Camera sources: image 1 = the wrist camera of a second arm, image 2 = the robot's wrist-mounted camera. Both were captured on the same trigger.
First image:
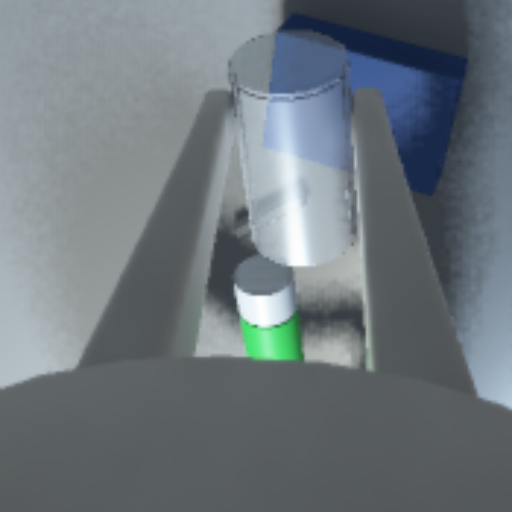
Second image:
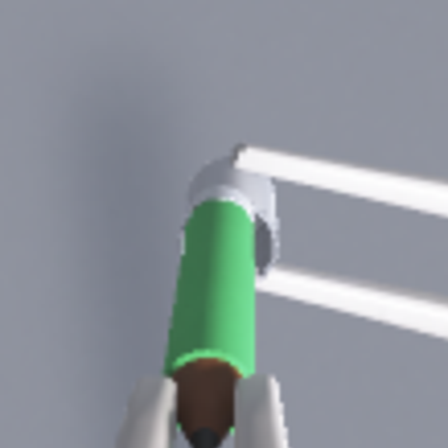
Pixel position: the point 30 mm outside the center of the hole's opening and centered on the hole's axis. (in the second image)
(226, 286)
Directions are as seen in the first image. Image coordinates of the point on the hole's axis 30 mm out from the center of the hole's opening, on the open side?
(314, 321)
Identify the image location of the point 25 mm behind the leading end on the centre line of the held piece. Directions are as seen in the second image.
(218, 247)
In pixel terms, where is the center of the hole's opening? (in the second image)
(228, 246)
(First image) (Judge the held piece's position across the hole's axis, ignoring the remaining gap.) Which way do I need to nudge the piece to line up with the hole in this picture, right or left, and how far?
Right, 11.0 mm
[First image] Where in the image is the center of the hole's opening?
(305, 231)
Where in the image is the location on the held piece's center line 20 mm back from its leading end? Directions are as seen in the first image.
(271, 327)
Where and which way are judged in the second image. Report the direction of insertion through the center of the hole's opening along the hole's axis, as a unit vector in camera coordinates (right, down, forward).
[-0.02, -0.33, 0.94]
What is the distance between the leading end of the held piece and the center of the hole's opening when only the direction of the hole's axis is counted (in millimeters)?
16.6 mm
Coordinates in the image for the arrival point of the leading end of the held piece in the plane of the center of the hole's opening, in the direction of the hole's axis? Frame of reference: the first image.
(255, 220)
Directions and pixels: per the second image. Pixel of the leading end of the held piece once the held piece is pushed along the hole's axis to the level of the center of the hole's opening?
(221, 197)
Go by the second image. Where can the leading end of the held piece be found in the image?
(220, 215)
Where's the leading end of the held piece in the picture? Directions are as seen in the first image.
(262, 271)
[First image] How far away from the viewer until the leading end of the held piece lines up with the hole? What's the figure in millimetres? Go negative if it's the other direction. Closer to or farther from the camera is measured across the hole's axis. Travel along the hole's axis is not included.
-5.9
